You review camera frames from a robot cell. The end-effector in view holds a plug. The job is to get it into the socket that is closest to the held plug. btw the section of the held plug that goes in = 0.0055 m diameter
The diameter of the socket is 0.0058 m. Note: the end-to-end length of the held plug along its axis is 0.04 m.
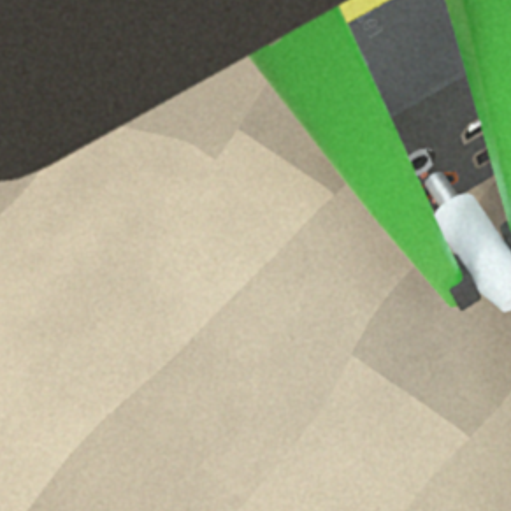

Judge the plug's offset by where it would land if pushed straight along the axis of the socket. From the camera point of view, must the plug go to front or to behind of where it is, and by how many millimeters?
To behind, 3.2 mm
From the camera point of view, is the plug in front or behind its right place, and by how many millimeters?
In front, 3.2 mm
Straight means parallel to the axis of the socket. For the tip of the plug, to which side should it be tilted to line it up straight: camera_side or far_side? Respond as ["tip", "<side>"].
["tip", "far_side"]
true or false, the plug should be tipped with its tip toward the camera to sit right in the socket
false
